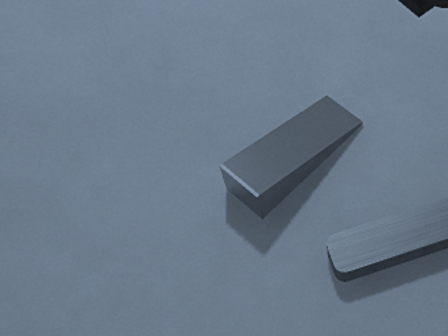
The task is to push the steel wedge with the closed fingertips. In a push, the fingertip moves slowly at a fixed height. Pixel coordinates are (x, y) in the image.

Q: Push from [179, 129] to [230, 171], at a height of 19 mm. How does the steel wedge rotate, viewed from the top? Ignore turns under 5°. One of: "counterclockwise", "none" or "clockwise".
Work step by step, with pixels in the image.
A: In the image, it goes mostly right.
The center of mass is at [281, 160]. Projected to the push's height, it's at [279, 151].
The push's line passes below the center of mass.
Pushing right, below the center of mass, turns it counterclockwise.
Answer: counterclockwise
